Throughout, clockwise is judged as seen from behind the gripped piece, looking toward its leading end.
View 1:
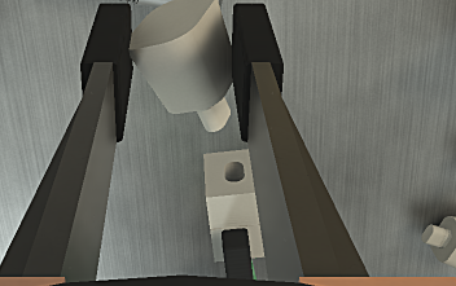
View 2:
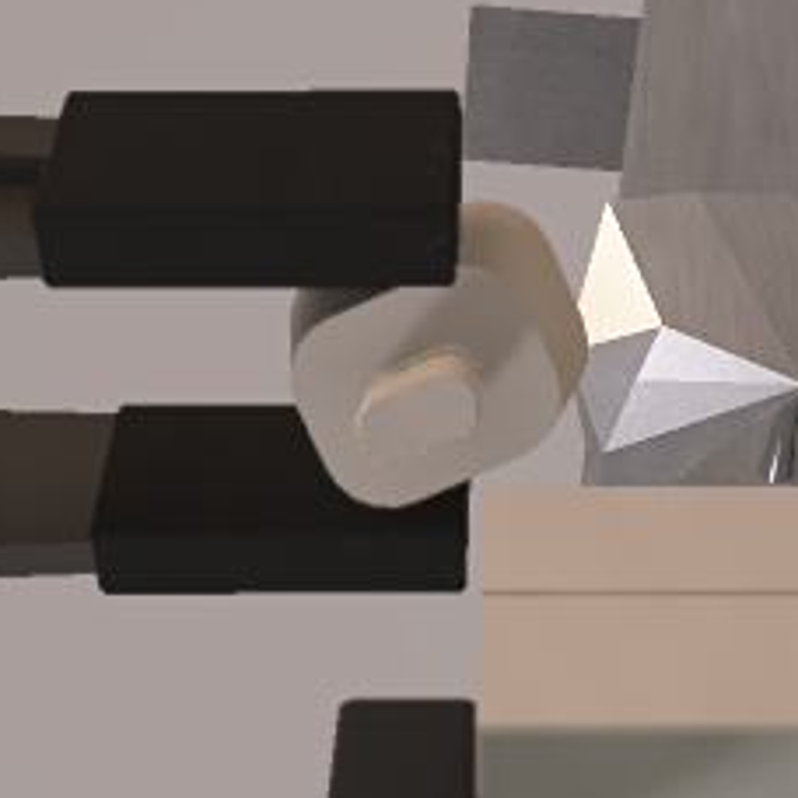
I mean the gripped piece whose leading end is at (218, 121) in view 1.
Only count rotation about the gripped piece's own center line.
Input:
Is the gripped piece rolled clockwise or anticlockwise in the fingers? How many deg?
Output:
clockwise, 24 deg
